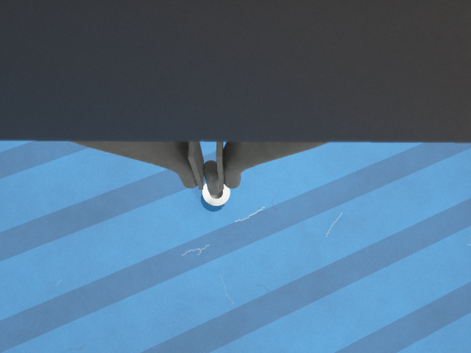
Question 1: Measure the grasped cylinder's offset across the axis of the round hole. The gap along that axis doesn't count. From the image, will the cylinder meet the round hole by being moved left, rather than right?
No

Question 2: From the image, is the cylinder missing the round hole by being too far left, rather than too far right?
Yes

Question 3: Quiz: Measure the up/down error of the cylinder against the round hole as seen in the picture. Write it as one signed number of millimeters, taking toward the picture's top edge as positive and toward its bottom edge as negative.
-2.5 mm

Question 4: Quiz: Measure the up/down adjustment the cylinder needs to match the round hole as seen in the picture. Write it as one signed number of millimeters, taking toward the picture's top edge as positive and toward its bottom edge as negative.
+2.5 mm

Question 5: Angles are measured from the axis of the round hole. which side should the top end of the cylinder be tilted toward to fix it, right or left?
right
